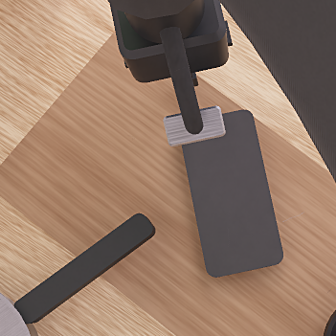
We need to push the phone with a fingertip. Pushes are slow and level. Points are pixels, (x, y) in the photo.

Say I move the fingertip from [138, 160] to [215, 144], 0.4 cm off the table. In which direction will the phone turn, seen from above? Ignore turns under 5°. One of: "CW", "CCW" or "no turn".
CW
